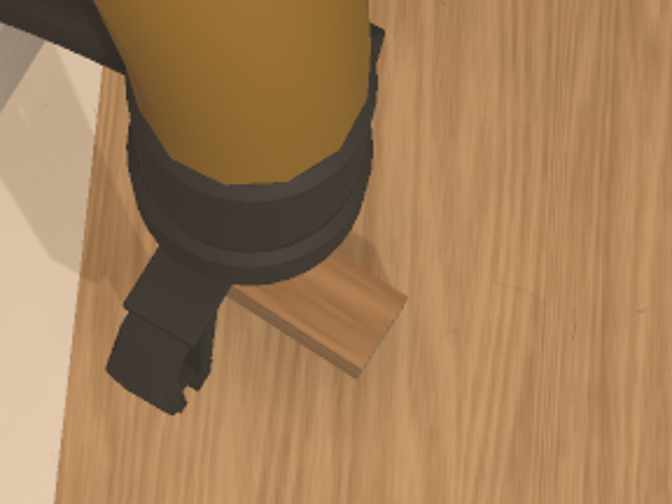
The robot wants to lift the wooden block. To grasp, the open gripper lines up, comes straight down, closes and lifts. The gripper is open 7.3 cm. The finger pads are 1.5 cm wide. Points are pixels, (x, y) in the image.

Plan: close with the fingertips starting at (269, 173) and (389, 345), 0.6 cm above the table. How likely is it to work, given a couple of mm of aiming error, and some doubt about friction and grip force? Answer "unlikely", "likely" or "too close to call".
unlikely
